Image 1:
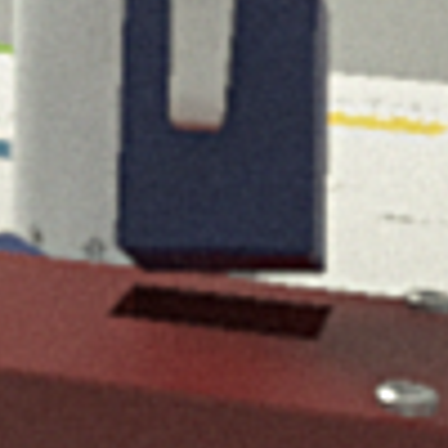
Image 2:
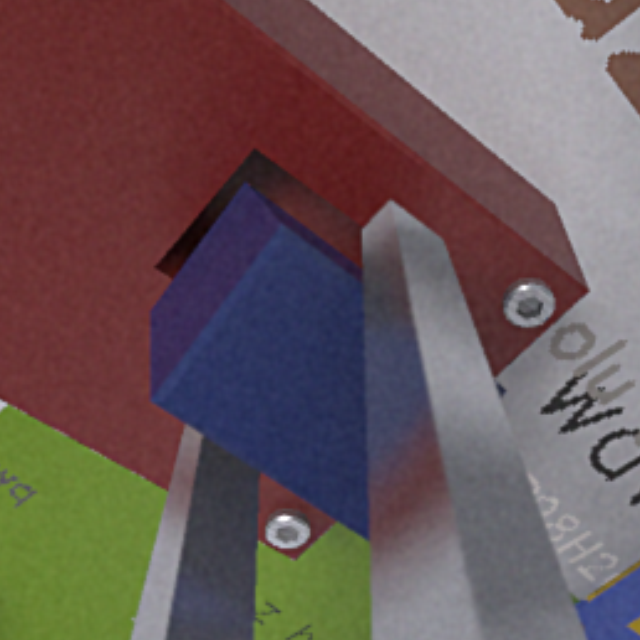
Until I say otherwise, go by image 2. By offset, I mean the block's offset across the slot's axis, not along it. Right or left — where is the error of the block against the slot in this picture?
Left
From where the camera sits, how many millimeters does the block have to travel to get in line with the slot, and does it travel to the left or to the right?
0.8 mm, to the right
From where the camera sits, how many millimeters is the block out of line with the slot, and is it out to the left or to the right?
0.8 mm, to the left
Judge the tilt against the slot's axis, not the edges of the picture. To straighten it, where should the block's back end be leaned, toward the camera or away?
It should be leaned away from the camera.
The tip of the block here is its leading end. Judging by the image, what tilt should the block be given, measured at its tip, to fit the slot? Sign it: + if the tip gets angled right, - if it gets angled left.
7.5°
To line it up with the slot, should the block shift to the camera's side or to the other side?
the camera's side
